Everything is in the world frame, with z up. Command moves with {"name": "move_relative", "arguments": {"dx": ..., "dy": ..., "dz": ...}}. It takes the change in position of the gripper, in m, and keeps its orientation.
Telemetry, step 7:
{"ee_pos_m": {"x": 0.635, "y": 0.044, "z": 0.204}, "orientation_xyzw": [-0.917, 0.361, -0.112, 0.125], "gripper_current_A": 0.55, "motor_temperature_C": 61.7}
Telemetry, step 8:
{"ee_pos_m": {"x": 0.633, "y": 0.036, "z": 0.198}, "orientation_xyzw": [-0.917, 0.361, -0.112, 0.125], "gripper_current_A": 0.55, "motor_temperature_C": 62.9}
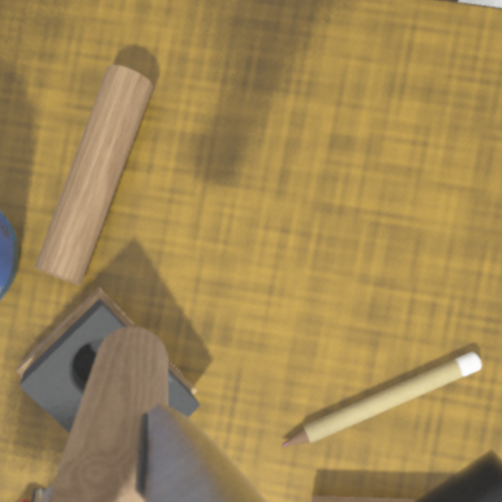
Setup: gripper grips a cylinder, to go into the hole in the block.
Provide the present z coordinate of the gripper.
0.198 m
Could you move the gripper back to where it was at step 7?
{"name": "move_relative", "arguments": {"dx": 0.002, "dy": 0.008, "dz": 0.006}}
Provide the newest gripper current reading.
0.55 A
